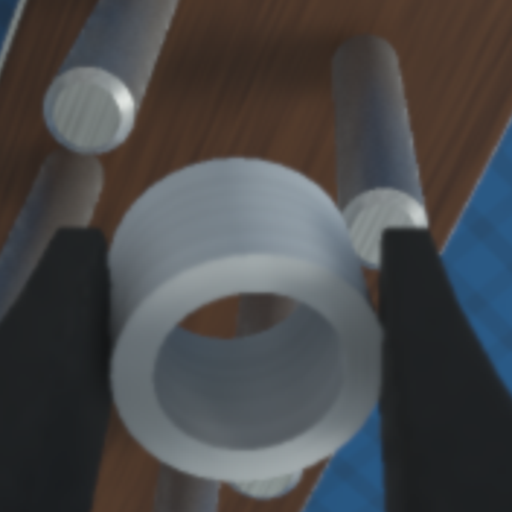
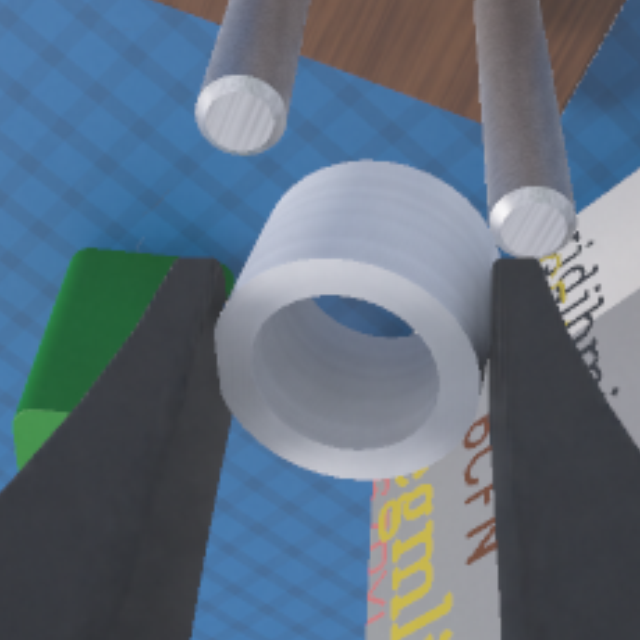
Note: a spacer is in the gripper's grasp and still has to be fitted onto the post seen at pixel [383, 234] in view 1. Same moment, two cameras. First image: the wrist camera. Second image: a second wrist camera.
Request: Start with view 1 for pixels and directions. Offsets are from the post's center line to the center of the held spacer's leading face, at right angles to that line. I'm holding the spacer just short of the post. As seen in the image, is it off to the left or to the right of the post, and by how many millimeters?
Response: To the left, 15.8 mm
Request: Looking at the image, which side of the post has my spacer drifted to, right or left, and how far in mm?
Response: Left, 15.8 mm
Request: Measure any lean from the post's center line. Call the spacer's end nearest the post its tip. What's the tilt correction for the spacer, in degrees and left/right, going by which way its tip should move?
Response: 9° right
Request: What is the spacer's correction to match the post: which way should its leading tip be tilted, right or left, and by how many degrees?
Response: Right, 9 degrees
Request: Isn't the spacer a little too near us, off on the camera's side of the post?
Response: Yes
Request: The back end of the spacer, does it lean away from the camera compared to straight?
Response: Yes
